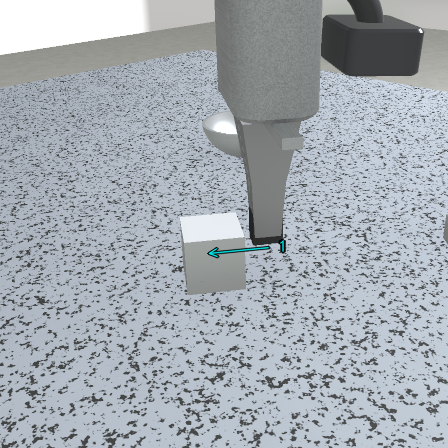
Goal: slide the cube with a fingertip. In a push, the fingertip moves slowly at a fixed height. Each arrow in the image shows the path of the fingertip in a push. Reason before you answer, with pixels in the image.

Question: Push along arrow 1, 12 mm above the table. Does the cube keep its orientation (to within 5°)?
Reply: Center of mass: (212, 252)
Path: (268, 247) to (209, 253)
Looking along the push, its line passes 8 mm right of the center of mass.
Pushing on the right turns it counterclockwise.
Answer: No.
